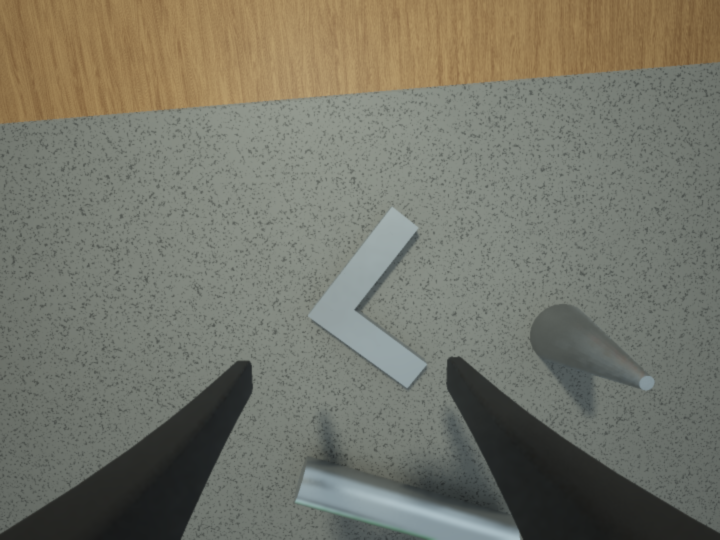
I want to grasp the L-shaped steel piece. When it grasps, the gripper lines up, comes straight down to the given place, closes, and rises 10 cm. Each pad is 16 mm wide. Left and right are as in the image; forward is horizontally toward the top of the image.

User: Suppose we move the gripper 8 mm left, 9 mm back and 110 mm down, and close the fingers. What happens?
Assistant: It's held firmly, and lifts cleanly.

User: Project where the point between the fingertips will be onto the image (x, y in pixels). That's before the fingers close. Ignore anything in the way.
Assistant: [338, 321]

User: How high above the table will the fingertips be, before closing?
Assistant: 7 mm
